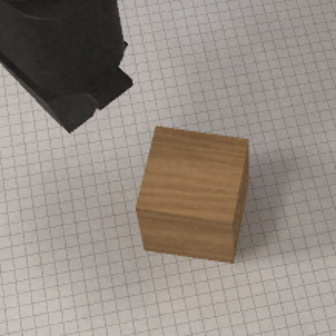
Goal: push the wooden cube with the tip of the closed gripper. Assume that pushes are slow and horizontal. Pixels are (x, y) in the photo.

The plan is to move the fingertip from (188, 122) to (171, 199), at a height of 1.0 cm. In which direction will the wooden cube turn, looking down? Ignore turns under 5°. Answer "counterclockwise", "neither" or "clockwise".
counterclockwise
